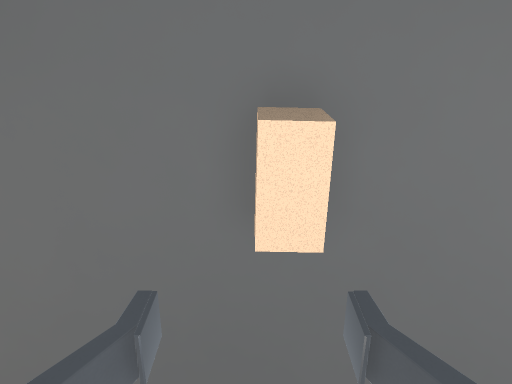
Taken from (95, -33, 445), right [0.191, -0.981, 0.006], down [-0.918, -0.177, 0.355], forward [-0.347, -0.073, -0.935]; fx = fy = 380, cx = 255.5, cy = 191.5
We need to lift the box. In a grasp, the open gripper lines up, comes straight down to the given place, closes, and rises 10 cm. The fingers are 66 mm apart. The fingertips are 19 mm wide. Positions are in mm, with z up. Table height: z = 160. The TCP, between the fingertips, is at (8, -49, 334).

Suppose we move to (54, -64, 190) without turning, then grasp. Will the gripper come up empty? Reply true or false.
false

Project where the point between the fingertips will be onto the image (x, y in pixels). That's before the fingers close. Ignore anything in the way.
(288, 120)

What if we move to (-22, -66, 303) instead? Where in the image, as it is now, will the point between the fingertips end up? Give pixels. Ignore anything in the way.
(277, 325)
